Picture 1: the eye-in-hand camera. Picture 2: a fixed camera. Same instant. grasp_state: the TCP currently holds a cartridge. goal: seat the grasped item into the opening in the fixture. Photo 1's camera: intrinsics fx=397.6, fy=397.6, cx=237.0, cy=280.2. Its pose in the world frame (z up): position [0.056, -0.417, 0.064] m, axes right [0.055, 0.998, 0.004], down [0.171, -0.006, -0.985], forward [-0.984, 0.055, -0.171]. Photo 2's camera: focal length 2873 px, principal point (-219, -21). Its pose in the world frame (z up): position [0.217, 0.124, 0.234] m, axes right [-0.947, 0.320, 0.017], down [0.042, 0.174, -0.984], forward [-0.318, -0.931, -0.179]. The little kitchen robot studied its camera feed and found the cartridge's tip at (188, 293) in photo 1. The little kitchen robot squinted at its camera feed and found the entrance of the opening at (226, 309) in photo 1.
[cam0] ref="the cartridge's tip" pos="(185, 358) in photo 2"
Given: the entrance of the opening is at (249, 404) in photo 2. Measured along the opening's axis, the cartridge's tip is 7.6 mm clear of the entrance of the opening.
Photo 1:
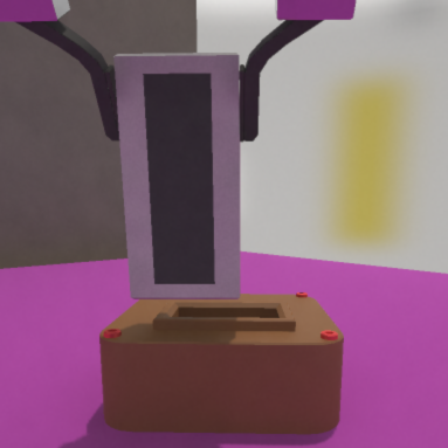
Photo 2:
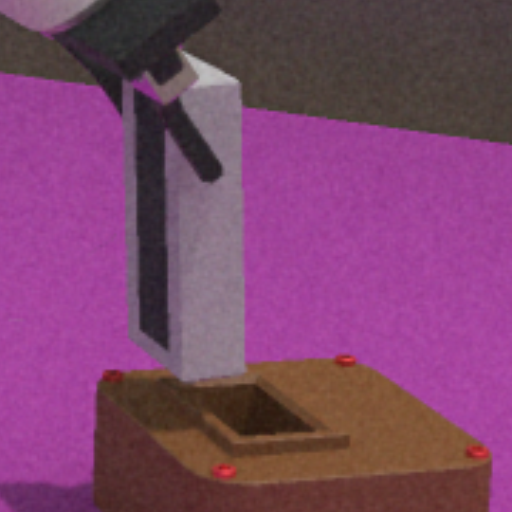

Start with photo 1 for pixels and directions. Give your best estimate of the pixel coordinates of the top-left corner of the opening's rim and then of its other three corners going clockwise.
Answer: (178, 303), (276, 303), (280, 316), (169, 315)

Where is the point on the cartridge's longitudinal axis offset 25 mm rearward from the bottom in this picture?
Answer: (185, 213)

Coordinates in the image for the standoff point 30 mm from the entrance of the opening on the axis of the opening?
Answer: (225, 220)

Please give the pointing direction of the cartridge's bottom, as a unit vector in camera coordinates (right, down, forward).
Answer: [0.00, 0.97, 0.23]

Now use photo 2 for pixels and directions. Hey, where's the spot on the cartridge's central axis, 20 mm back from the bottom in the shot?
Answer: (183, 271)

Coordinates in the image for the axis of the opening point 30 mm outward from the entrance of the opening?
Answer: (256, 272)

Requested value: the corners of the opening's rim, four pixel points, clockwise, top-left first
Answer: (180, 381), (255, 376), (322, 428), (244, 434)

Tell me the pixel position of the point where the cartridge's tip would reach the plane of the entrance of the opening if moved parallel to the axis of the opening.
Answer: (184, 391)

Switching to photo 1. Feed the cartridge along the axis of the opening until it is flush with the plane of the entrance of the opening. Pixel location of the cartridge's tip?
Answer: (189, 317)

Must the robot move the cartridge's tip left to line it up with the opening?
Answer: No

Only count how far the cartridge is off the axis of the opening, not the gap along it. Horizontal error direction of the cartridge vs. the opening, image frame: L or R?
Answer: L

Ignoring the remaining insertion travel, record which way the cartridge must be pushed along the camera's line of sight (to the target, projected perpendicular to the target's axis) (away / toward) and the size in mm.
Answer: Away, 9.8 mm

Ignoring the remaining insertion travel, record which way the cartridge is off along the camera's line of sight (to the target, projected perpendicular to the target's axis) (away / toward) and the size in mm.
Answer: Toward, 9.8 mm

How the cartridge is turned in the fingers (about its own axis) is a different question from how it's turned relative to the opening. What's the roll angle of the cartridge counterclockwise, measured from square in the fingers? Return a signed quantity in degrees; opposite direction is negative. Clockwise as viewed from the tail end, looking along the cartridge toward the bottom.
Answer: 0

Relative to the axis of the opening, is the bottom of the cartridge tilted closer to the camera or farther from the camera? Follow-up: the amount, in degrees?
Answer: 4 deg farther

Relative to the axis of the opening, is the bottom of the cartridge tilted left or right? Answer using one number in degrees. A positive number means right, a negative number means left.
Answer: +1
